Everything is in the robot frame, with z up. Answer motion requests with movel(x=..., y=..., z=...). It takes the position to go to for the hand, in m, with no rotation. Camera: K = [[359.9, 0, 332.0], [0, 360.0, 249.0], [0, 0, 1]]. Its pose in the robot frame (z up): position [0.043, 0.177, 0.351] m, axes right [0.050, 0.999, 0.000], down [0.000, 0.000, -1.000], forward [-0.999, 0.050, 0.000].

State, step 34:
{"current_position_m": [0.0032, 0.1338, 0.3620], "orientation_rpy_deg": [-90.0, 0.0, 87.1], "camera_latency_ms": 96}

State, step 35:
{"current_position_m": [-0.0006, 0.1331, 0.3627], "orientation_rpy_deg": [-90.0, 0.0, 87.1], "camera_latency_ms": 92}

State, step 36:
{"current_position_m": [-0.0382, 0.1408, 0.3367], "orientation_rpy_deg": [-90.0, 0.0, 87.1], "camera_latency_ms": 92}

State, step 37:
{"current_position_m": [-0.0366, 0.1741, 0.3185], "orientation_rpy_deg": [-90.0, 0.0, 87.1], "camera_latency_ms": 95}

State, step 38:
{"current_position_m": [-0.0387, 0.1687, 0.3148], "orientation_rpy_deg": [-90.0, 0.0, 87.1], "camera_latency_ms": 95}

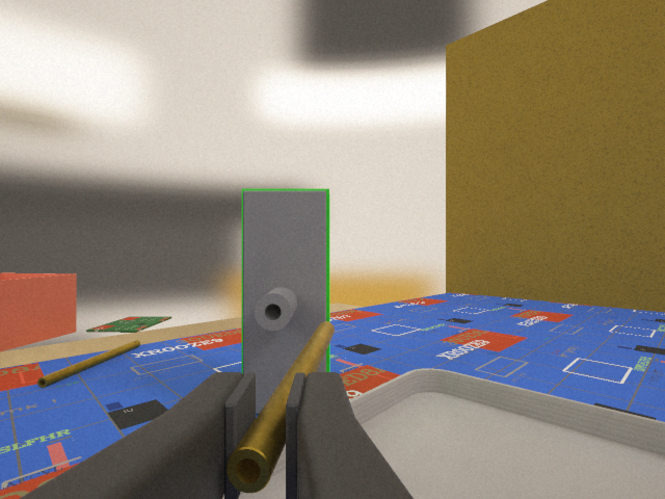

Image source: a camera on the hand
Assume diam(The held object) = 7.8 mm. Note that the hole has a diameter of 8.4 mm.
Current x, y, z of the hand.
[-0.0387, 0.1687, 0.3148]
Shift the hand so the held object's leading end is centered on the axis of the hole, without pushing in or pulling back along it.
movel(x=-0.0401, y=0.1416, z=0.3200)
